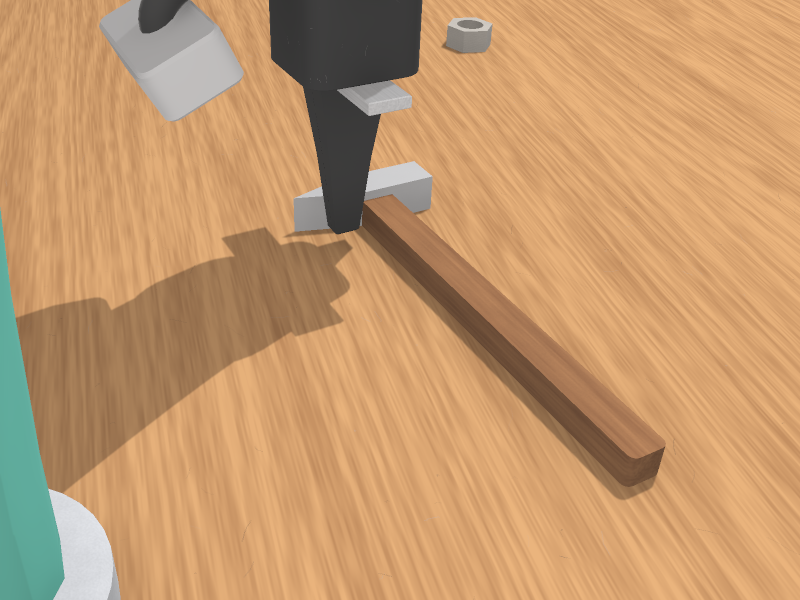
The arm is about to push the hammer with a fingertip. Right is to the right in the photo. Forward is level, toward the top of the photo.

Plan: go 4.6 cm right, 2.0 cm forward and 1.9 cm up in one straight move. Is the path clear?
No
